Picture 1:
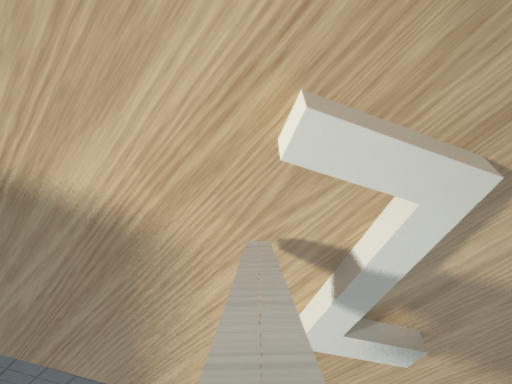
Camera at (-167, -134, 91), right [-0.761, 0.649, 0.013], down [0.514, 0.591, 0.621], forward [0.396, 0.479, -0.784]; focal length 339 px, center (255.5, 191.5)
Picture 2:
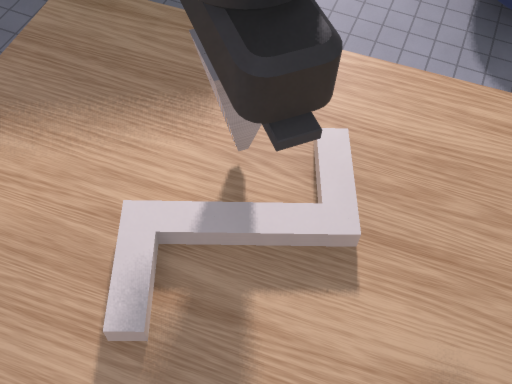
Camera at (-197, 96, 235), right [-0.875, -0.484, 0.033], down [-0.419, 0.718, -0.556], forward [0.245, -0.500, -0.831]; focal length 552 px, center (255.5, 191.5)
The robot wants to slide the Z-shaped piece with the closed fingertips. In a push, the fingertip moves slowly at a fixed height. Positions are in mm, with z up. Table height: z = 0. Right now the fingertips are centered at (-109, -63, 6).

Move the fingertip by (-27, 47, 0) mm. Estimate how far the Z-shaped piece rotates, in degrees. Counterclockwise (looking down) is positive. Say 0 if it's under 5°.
0

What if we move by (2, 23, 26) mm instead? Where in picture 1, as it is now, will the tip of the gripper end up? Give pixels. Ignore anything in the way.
(299, 340)

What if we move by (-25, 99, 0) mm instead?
(431, 328)

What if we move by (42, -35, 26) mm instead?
(82, 312)

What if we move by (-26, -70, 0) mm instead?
(149, 43)

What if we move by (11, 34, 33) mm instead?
(299, 378)

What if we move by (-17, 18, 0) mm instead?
(323, 249)
